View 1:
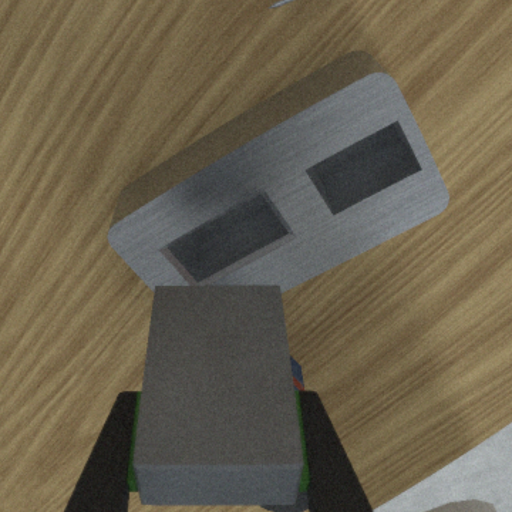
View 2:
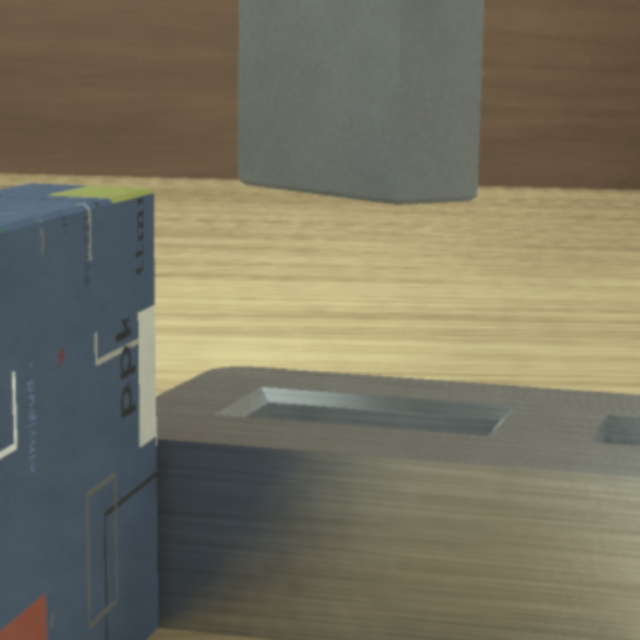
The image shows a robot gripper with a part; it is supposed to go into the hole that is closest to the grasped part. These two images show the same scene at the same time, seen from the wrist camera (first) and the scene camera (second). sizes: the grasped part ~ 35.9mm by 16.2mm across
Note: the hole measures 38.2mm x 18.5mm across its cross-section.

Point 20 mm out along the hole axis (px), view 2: (371, 281)
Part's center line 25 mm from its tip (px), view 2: (357, 21)
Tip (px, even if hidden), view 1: (217, 305)
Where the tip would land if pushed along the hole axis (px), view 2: (350, 406)
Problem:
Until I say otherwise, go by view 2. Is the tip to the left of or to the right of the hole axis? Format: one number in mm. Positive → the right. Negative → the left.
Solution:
-2.8
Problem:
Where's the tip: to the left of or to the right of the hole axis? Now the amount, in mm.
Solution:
Left, 2.8 mm
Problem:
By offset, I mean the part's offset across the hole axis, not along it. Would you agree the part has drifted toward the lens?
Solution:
No
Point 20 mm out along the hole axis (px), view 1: (228, 277)
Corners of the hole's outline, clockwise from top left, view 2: (230, 412), (268, 390), (501, 407), (479, 432)
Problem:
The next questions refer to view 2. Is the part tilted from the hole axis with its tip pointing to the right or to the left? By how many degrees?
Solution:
0°
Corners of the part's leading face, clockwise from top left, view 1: (158, 286), (276, 285), (273, 324), (161, 324)
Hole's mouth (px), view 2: (369, 410)
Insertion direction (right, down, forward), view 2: [-0.04, 0.97, 0.24]
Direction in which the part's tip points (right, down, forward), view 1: [0.00, -0.66, 0.75]
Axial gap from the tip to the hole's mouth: 33.0 mm
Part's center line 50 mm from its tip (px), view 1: (218, 441)
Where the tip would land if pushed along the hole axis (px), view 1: (217, 244)
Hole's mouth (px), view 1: (227, 243)
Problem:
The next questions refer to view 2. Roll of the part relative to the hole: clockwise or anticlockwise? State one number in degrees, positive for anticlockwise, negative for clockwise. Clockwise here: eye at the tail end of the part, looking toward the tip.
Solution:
-33
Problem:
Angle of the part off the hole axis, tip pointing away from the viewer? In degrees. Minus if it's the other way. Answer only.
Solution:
0
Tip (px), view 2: (354, 193)
